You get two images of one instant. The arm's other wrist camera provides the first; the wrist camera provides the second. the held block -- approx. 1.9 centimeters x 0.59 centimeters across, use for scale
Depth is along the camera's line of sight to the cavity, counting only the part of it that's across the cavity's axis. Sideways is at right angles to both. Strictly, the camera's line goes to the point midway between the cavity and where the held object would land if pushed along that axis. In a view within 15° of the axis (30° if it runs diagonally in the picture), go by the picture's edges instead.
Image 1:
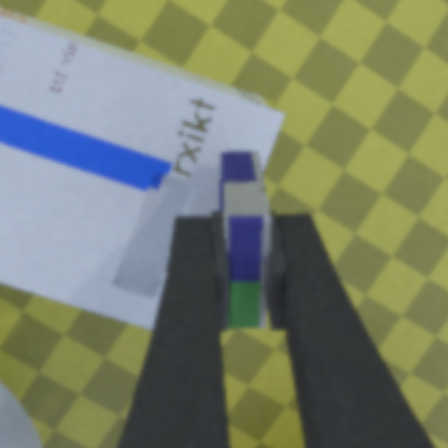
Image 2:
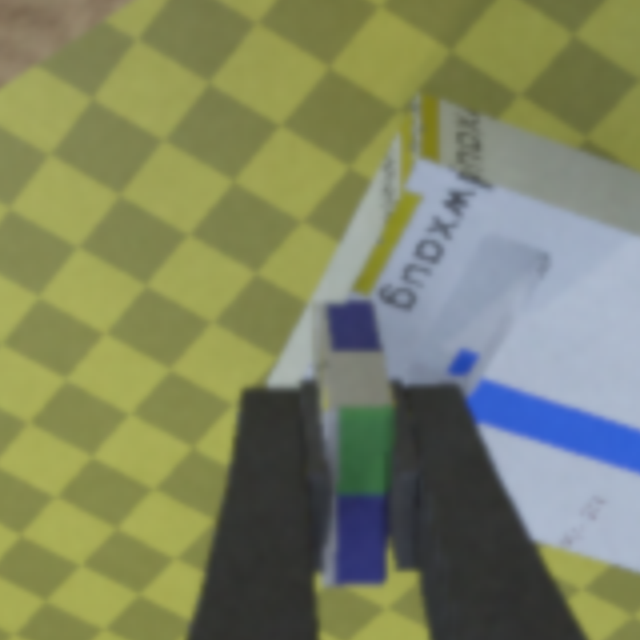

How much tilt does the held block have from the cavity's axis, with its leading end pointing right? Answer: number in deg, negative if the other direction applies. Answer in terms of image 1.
+9.6

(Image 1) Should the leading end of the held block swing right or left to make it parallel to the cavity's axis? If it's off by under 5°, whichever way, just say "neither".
Left

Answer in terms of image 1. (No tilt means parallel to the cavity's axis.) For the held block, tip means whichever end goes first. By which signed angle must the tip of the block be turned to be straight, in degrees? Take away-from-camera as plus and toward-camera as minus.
+9.6°

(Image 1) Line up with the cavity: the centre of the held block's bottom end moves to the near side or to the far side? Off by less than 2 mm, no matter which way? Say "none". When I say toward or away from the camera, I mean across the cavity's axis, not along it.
none

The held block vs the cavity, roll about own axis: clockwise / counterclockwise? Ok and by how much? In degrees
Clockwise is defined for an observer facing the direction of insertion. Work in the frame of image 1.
Counterclockwise, 21.2°

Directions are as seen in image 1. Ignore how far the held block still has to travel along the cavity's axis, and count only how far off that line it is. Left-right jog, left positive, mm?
14.2 mm

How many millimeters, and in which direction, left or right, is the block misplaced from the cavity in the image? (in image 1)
14.2 mm, right
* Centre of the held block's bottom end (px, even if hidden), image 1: (237, 203)
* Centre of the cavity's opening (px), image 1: (154, 236)
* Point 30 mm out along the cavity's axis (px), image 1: (175, 302)
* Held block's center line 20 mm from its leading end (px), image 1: (247, 270)
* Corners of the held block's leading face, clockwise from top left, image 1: (223, 152), (255, 151), (251, 252), (221, 252)
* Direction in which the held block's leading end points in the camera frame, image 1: [0.02, -0.36, 0.93]
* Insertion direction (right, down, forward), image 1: [-0.07, -0.14, 0.99]
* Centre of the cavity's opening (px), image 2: (476, 319)
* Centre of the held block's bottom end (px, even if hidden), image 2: (341, 384)
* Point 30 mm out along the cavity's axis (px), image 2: (483, 542)
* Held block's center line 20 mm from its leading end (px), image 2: (356, 493)
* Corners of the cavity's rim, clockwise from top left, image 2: (486, 230), (556, 255), (466, 402), (400, 380)
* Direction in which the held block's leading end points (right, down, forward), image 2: [0.02, -0.36, 0.93]
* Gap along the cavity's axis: 3.5 mm
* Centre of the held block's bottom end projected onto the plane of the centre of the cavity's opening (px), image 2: (343, 360)
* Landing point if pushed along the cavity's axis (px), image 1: (234, 197)

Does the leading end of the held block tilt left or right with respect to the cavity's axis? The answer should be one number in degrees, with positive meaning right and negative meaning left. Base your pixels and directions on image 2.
-5.8

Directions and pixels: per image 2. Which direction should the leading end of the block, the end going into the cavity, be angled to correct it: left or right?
right
